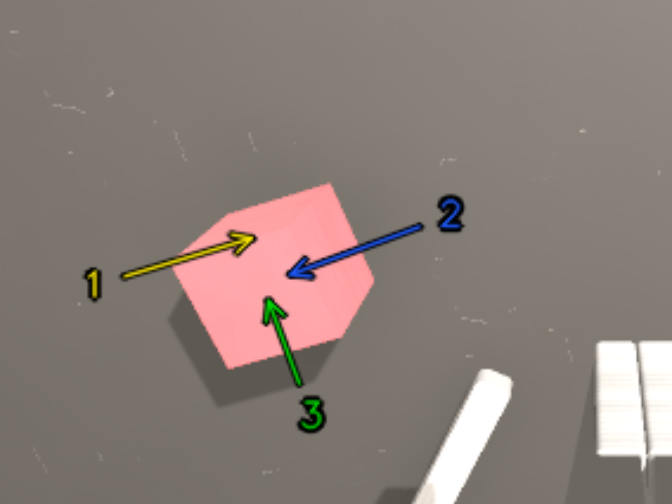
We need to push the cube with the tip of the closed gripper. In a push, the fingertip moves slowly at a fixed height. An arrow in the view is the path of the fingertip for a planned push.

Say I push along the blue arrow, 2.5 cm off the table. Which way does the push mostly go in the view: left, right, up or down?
left

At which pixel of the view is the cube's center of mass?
(281, 272)

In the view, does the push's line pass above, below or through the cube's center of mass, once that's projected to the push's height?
Through it

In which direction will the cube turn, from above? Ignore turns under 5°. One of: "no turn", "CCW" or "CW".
no turn
